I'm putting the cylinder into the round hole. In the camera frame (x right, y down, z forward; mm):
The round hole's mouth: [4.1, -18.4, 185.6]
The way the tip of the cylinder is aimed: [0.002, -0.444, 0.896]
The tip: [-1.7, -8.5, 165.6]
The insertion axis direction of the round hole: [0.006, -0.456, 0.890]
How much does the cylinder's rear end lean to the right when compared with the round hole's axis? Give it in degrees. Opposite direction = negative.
0
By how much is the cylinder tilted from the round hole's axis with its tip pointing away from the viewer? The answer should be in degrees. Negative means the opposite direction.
+1
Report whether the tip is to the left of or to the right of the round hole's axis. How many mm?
left, 5.7 mm
